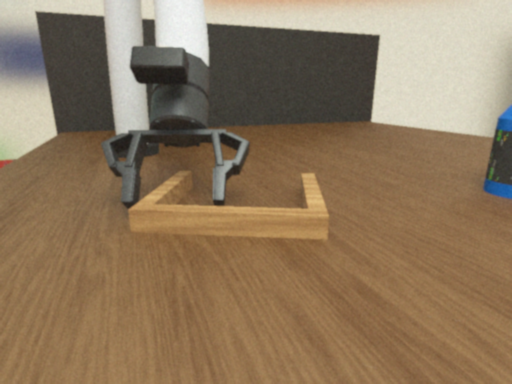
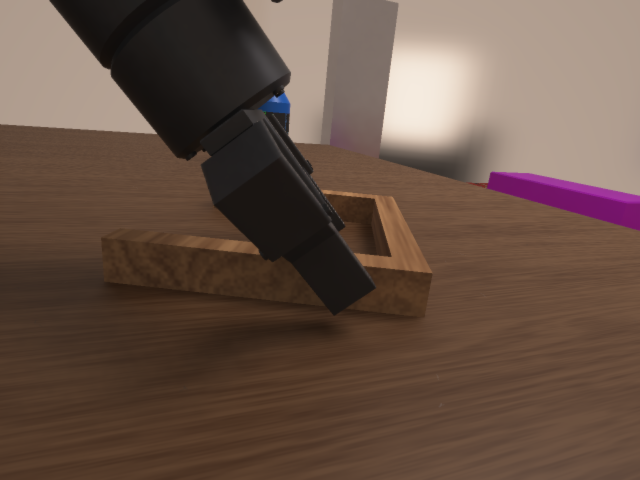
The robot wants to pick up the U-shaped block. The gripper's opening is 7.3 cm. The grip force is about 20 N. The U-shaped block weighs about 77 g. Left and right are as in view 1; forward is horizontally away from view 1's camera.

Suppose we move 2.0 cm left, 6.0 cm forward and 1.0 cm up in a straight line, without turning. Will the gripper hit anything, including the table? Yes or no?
No
